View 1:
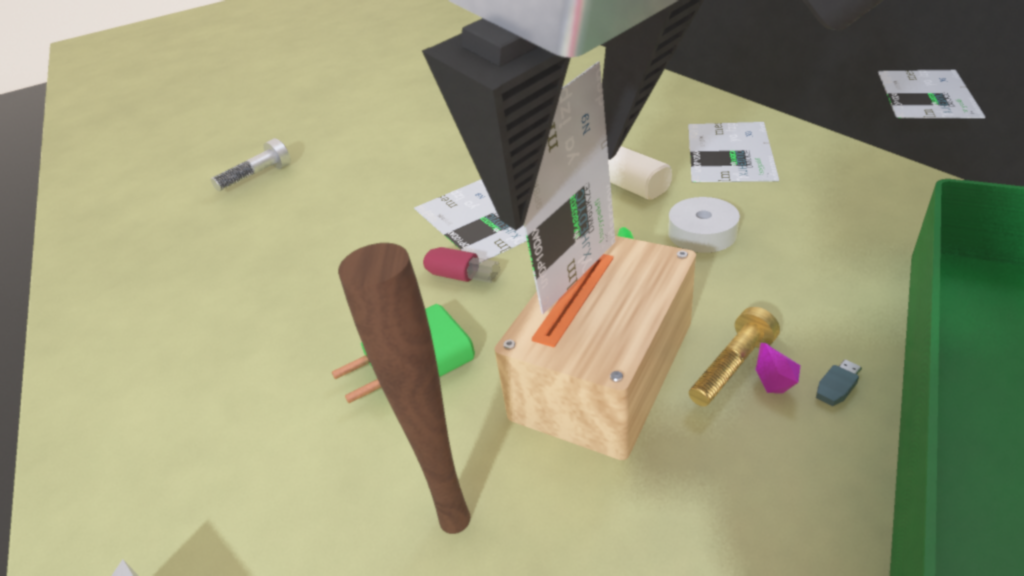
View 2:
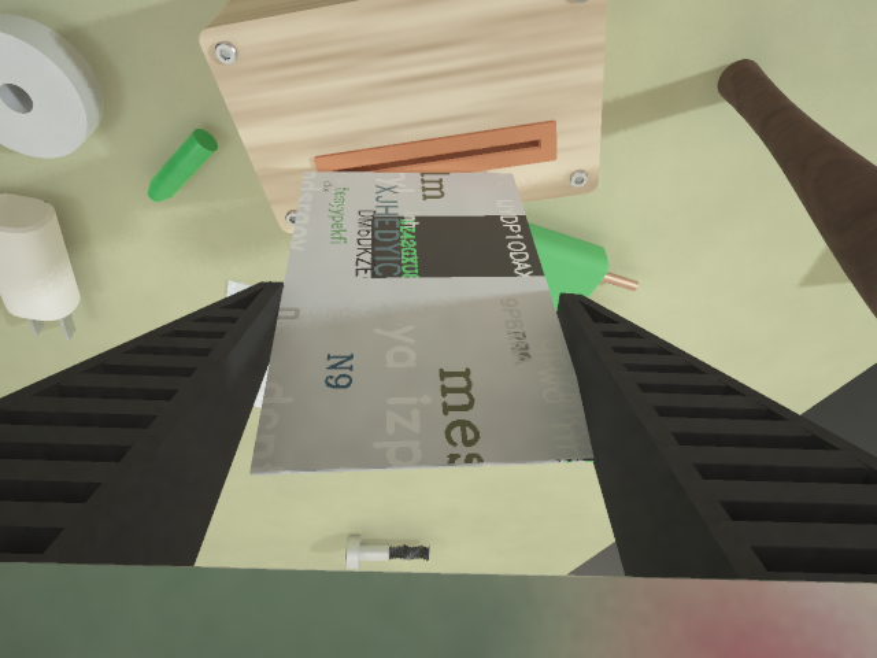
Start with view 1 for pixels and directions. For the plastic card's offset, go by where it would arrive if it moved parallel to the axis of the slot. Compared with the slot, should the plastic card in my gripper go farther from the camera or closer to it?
It should go closer to the camera.

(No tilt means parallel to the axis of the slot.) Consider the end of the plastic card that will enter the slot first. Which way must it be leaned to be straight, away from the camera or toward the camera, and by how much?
Toward the camera, 3°

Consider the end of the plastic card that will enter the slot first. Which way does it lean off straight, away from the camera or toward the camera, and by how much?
Away from the camera, 3°

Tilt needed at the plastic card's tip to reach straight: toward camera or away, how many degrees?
Toward, 3°

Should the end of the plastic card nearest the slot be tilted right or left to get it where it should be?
left

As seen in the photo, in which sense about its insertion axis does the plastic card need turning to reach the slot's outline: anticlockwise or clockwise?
anticlockwise

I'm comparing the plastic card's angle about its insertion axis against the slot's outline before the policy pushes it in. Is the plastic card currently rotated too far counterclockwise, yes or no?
No.

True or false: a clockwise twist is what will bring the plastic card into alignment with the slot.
False

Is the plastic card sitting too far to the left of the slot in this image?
No

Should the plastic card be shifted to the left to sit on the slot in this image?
Yes
